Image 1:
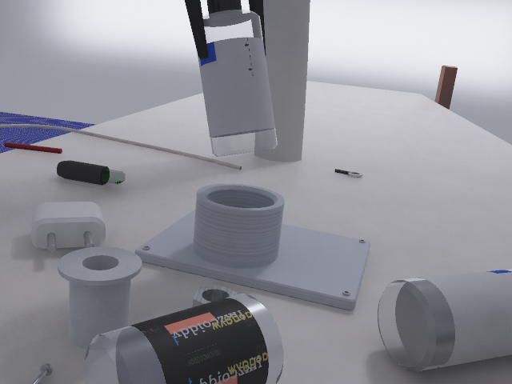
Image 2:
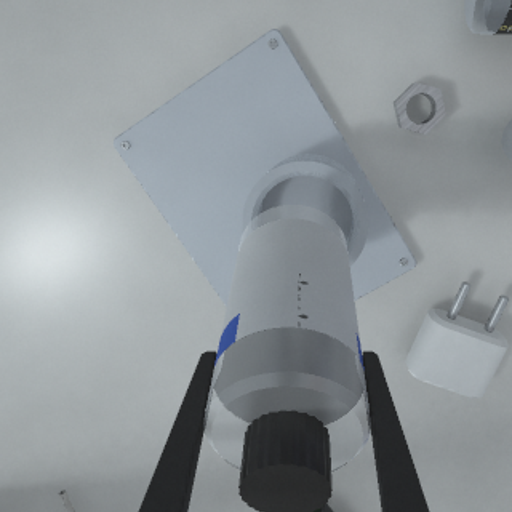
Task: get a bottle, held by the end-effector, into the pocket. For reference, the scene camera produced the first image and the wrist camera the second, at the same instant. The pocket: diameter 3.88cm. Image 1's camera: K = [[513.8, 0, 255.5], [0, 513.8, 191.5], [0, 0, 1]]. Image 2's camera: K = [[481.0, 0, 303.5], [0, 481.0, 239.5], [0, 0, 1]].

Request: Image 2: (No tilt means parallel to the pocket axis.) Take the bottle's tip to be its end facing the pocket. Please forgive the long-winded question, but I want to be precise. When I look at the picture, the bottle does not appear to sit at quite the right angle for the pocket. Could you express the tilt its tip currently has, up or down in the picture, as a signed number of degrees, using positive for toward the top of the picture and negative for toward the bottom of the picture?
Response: +18°
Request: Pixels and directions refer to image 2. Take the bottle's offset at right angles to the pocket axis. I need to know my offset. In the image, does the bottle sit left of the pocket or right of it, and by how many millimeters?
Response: Left of it, 2.7 mm
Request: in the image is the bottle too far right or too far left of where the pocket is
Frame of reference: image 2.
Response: too far left
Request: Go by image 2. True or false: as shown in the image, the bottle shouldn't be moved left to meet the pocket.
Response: True
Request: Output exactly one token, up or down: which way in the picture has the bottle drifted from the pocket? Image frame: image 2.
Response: down
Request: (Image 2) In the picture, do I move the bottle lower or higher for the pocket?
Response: Move it higher in the picture.
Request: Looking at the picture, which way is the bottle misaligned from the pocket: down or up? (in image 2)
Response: Down
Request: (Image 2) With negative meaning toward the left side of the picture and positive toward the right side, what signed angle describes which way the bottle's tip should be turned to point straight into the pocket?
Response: +3°
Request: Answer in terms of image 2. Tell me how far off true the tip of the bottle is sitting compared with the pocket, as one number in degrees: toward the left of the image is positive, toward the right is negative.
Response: 3°
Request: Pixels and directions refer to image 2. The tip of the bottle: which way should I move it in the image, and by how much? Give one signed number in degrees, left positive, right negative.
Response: -3°
